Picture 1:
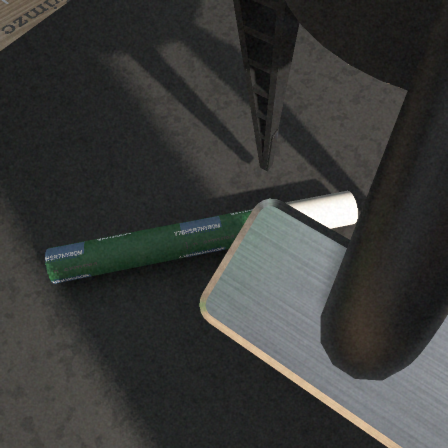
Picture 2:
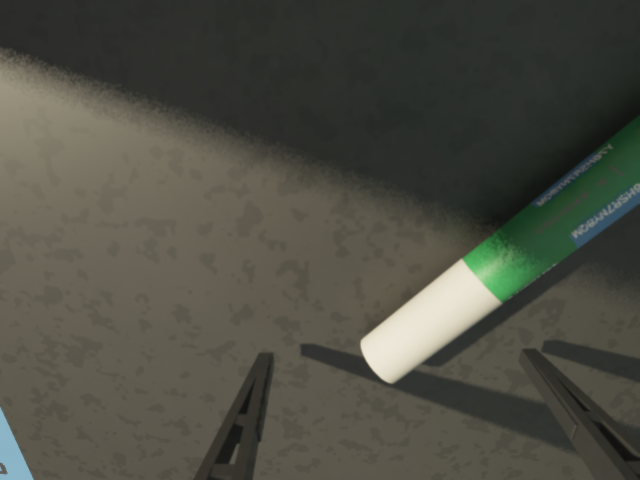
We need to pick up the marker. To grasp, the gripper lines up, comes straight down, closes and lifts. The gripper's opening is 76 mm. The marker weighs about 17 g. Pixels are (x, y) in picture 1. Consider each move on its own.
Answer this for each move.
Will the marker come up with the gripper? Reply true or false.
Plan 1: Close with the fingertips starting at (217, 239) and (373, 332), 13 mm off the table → false
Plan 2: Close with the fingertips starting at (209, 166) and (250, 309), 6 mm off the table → true
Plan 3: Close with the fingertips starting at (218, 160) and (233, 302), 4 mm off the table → true
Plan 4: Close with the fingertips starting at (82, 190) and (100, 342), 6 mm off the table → true
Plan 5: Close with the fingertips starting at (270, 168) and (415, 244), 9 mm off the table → false
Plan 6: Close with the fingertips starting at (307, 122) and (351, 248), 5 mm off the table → true
